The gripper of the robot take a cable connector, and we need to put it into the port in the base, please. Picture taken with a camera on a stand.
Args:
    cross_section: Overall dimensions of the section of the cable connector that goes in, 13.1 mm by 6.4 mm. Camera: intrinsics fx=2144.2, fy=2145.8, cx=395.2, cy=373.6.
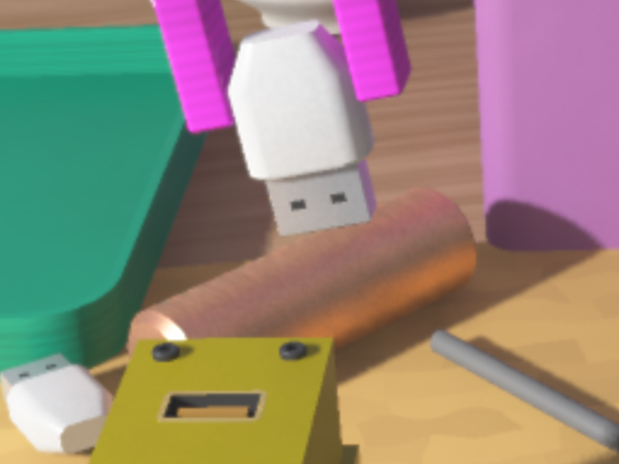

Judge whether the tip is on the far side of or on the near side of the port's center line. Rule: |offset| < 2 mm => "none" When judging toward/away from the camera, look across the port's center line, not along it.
Near side
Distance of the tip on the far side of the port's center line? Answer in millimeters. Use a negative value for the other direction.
-5.8
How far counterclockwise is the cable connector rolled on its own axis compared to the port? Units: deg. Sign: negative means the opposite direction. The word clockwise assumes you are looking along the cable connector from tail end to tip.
-1
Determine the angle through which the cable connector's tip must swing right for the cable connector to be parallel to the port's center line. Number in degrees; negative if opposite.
-9
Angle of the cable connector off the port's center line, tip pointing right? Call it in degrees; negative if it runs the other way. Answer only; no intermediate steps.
9
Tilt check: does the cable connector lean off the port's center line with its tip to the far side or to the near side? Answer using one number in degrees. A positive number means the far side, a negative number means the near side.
-6
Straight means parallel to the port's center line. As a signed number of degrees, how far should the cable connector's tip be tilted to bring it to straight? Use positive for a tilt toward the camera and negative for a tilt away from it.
-6°
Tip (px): (329, 221)
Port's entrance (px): (212, 406)
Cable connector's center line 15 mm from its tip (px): (303, 121)
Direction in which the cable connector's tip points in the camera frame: [0.22, 0.89, 0.40]
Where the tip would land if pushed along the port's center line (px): (345, 412)
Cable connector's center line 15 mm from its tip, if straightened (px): (320, 122)
